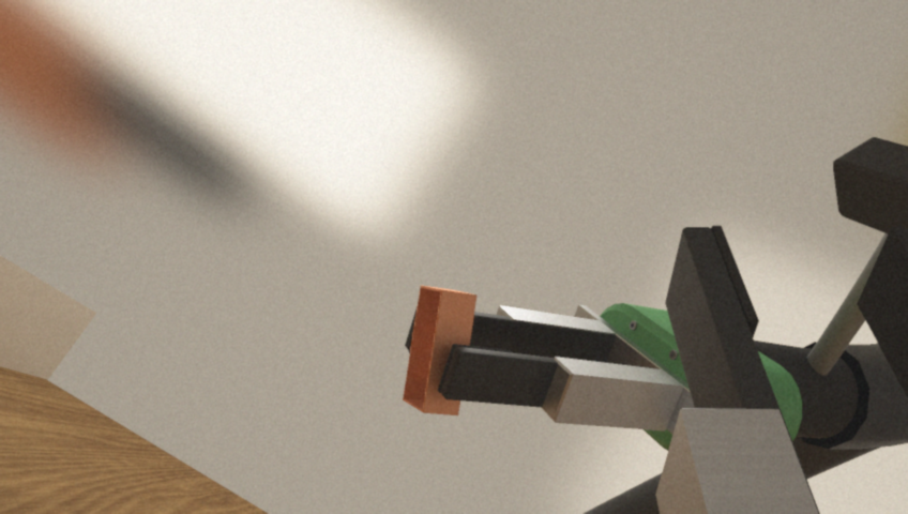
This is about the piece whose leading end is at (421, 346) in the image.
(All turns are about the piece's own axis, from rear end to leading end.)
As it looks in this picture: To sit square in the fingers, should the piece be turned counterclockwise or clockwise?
Clockwise
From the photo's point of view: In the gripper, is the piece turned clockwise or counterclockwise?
Counterclockwise
